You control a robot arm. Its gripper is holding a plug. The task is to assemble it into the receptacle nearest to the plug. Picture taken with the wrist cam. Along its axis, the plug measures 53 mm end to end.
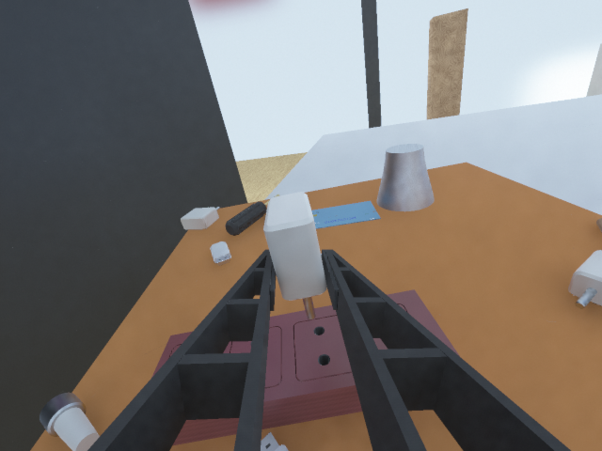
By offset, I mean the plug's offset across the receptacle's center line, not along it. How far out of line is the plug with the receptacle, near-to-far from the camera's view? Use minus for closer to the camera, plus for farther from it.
+1.4 mm
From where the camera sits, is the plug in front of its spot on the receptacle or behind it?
behind
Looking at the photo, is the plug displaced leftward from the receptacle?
Yes
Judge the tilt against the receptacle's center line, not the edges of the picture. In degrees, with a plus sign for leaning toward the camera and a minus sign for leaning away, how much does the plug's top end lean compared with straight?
-4°
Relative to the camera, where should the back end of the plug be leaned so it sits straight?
Toward the camera
